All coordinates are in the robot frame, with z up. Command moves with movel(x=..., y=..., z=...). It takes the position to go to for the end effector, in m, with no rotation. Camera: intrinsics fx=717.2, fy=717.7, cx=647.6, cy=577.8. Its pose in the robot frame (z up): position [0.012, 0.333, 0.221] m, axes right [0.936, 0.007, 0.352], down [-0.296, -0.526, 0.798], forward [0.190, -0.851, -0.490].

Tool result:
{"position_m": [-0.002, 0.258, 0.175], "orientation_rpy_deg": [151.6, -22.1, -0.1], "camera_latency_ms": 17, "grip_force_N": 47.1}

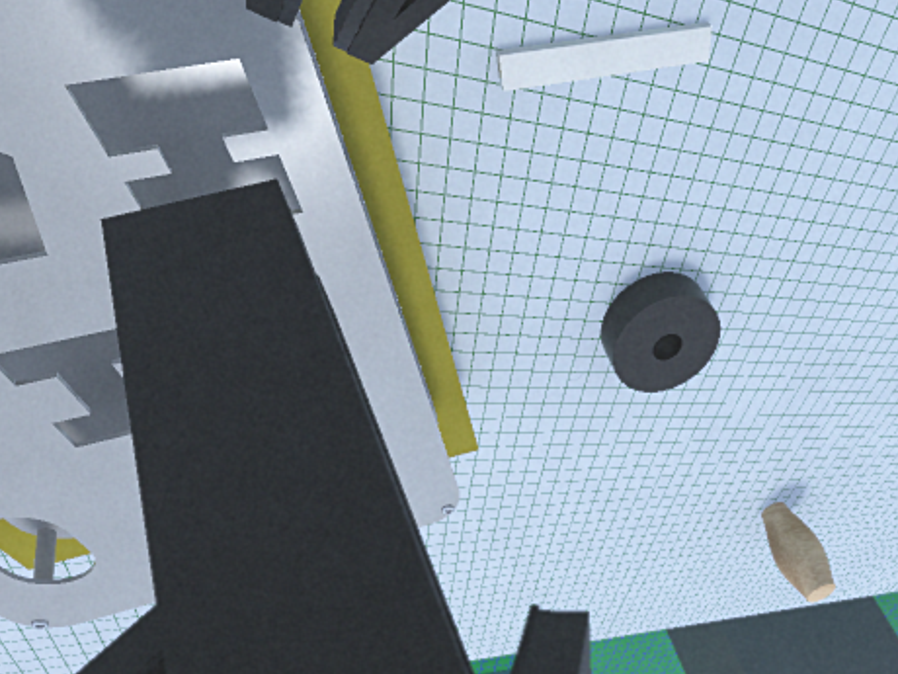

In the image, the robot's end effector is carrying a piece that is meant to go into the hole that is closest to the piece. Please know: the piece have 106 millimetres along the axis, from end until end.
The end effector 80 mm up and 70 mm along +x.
movel(x=0.068, y=0.258, z=0.255)
